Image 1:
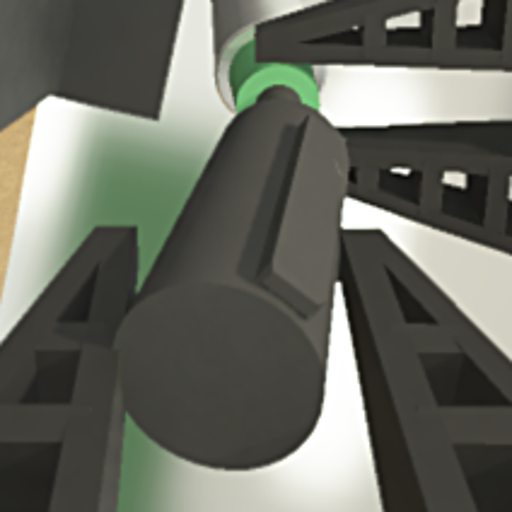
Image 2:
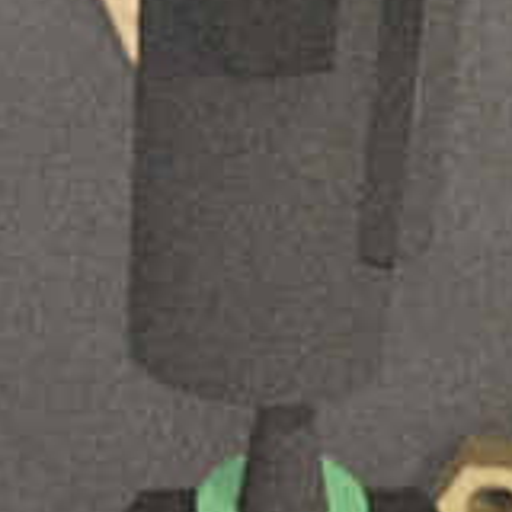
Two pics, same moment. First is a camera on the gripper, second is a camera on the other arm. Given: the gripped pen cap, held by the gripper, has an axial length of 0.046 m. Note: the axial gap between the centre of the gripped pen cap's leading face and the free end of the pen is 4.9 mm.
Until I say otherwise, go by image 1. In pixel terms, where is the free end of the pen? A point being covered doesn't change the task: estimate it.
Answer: [284, 130]

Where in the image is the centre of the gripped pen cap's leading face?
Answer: [282, 160]

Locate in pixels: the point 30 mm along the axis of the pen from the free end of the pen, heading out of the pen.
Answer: [312, 246]

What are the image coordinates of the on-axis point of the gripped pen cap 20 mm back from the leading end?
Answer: [261, 228]

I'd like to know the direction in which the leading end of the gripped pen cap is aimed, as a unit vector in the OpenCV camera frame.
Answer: [0.22, -0.28, 0.94]

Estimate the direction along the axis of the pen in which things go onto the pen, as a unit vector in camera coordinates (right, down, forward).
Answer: [0.00, -0.34, 0.94]

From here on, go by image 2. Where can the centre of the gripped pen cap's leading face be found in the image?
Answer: [254, 351]

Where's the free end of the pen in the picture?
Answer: [285, 412]

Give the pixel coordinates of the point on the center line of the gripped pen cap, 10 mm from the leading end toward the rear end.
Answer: [264, 215]

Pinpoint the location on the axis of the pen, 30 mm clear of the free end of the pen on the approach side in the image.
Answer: [298, 5]

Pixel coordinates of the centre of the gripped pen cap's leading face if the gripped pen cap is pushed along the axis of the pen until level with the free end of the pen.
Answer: [253, 406]

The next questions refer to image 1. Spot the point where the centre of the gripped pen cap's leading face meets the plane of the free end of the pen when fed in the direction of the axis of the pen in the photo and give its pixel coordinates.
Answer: [278, 145]

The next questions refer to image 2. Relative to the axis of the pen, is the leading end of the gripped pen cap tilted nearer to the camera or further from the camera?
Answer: nearer

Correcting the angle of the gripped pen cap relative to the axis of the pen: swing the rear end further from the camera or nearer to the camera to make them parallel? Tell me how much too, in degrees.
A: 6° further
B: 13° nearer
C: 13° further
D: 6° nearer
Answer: B

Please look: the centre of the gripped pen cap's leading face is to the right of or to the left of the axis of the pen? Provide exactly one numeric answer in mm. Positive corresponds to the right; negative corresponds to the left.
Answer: -2.3

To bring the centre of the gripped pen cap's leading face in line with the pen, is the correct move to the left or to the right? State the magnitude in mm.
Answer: 2.3 mm right

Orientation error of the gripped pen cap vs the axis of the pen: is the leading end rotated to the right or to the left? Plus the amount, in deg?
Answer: 3° left
